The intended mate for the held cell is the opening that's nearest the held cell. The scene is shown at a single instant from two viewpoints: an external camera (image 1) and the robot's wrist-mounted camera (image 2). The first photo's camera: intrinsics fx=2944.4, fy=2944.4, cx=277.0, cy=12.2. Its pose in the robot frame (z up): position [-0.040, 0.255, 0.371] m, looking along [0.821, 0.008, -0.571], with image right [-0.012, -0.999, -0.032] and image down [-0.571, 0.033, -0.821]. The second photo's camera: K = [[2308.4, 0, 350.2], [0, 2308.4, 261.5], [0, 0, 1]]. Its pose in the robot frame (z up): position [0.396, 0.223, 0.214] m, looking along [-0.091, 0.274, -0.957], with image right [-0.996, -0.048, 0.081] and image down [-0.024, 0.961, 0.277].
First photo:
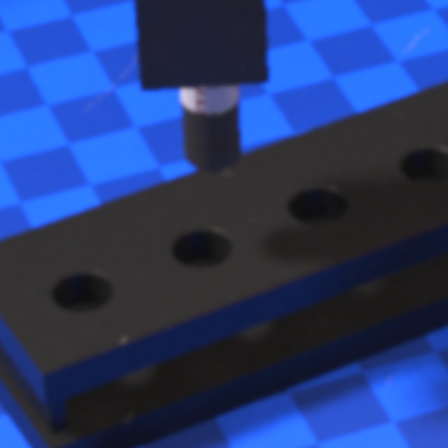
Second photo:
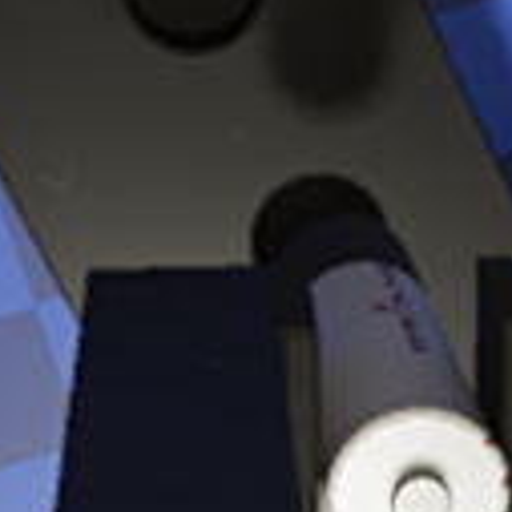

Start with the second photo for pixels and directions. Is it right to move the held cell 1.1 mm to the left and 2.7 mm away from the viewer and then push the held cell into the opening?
Yes. It's already straight, so go ahead.
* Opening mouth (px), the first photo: [202, 247]
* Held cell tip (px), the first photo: [213, 154]
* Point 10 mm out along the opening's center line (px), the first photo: [199, 204]
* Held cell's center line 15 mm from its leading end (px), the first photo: [209, 88]
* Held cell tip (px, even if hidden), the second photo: [345, 279]
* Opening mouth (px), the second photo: [319, 241]
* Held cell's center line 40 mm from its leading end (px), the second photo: [410, 471]
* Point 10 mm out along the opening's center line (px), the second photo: [328, 274]
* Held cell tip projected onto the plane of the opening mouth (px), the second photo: [324, 207]
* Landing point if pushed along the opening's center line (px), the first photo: [218, 247]
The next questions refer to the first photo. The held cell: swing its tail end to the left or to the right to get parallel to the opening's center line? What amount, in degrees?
0°
